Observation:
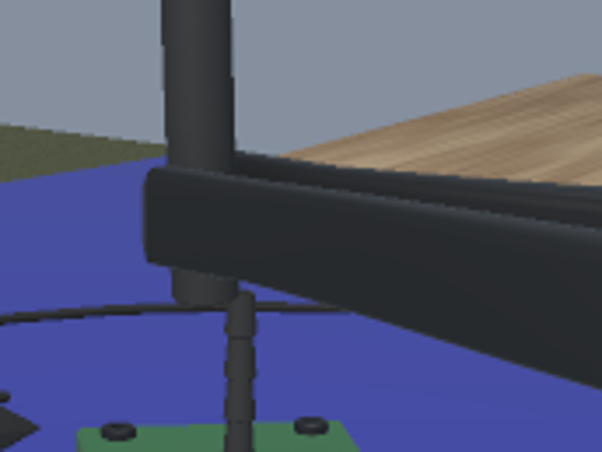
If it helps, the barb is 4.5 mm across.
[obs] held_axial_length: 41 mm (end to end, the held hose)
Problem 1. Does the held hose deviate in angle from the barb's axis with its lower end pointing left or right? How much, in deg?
right, 2°
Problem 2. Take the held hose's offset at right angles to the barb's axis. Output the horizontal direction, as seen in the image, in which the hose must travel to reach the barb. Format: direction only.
right
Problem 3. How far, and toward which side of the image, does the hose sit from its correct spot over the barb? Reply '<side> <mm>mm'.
left 4.8mm
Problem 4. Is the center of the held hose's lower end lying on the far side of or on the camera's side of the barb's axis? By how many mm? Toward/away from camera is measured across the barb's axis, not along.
camera's side, 5.1 mm
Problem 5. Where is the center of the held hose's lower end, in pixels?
(205, 297)
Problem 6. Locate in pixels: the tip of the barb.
(241, 292)
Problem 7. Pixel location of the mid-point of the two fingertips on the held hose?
(184, 204)
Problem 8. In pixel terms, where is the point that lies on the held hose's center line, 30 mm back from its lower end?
(198, 74)
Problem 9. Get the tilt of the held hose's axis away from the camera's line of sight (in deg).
73°
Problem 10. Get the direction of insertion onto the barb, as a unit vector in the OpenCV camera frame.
[-0.03, 0.97, 0.25]
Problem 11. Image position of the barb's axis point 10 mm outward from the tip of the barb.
(242, 219)
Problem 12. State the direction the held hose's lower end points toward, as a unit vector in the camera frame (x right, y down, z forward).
[0.01, 0.95, 0.31]
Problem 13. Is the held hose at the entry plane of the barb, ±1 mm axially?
yes
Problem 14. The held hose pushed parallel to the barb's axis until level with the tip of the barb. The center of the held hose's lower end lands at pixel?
(205, 300)
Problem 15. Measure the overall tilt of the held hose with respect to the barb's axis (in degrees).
4°
